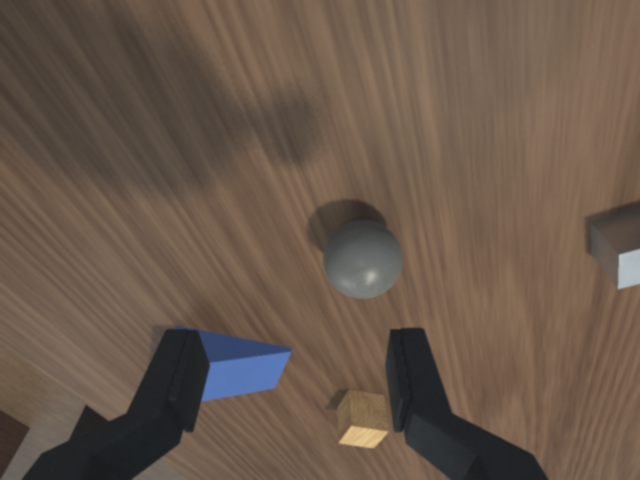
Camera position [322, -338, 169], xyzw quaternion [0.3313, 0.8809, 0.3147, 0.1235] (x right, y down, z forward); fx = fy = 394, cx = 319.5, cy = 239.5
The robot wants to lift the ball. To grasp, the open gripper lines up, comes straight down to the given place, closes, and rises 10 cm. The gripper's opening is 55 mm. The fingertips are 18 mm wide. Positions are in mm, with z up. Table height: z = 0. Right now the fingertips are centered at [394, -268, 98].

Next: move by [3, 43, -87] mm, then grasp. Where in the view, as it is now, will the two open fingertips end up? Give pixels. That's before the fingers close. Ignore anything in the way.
[305, 247] and [410, 246]

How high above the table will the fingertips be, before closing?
11 mm

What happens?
It's held firmly, and lifts cleanly.

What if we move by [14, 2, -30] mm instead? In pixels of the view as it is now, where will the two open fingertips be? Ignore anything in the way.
[203, 298] and [348, 297]

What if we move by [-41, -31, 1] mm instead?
[205, 213] and [456, 210]
